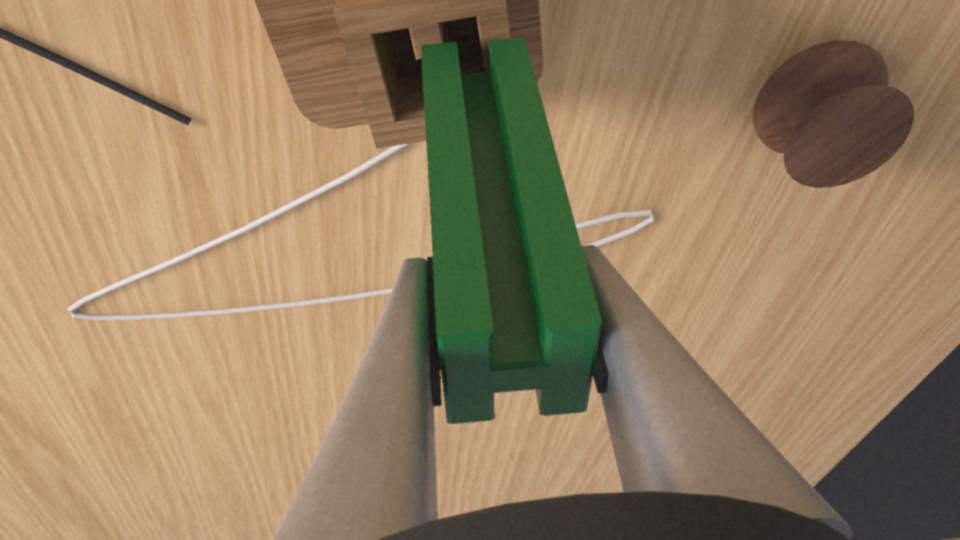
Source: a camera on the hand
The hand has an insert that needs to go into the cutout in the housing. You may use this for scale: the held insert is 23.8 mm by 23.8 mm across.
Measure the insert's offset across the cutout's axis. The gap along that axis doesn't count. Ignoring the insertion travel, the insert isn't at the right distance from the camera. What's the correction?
Bring it closer to the camera.

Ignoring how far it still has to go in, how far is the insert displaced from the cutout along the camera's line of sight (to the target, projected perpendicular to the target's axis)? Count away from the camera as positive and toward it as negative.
+2.7 mm

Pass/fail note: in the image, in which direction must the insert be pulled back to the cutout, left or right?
Left

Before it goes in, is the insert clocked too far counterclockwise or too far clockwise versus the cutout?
clockwise

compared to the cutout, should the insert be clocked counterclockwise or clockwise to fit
counterclockwise

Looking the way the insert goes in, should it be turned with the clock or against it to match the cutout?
Against it
